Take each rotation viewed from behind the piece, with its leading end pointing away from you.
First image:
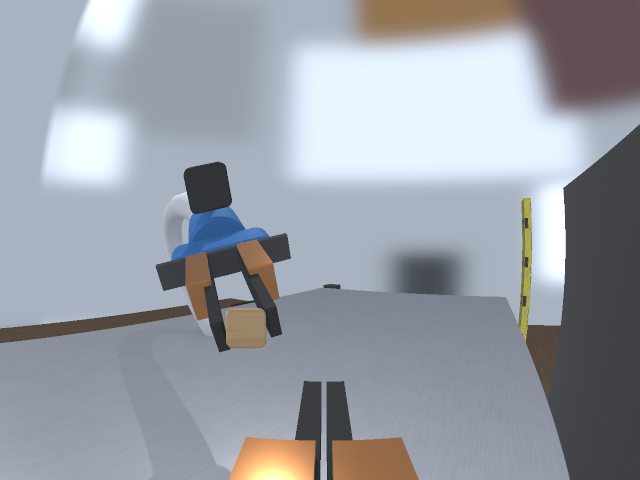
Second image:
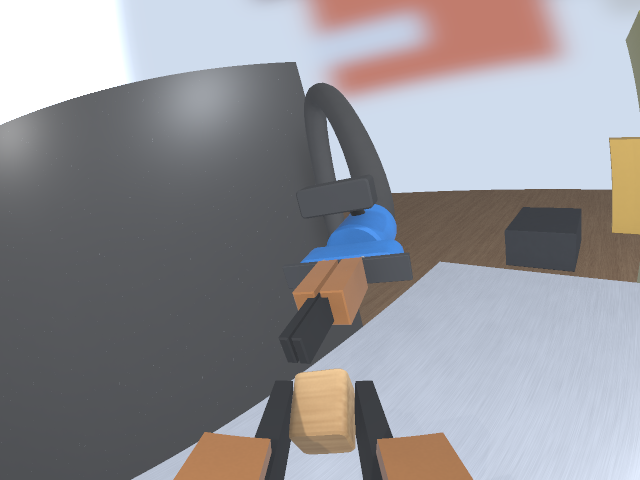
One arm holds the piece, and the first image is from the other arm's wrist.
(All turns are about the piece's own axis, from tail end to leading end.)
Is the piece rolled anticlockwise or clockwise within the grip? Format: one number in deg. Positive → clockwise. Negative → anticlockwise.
-15
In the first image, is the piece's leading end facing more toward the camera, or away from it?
Toward
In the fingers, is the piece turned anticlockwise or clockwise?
Anticlockwise
